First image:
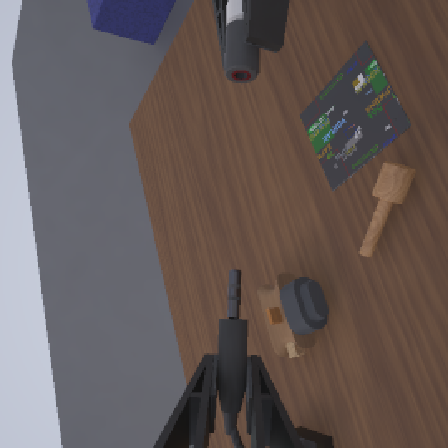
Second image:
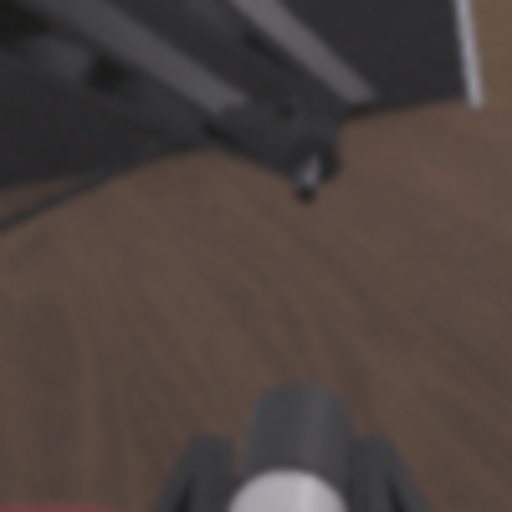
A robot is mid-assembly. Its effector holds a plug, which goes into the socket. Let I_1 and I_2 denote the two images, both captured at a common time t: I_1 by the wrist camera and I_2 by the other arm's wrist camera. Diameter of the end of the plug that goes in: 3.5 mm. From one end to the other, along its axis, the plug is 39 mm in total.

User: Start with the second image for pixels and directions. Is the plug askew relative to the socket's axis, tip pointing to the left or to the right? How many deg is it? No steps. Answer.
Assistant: 0 deg
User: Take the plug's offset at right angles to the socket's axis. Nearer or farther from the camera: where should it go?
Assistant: farther
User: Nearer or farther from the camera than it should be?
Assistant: nearer
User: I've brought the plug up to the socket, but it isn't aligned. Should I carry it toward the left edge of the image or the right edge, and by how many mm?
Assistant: The right edge, 3.4 mm
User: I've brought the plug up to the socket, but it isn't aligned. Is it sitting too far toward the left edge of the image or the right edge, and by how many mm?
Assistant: The left edge, 3.4 mm
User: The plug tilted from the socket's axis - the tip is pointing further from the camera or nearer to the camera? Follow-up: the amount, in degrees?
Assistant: 0 deg
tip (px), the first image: (235, 269)
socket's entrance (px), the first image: (241, 75)
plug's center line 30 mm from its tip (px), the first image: (231, 376)
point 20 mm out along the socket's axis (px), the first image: (239, 138)
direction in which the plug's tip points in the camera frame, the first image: [0.03, -1.00, 0.09]
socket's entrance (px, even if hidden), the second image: (300, 425)
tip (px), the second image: (305, 193)
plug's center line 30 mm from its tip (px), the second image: (316, 128)
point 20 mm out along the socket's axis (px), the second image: (312, 333)
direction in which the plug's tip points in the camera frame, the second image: [-0.06, 0.32, -0.95]
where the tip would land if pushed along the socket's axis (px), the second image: (267, 410)
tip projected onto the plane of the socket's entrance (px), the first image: (241, 69)
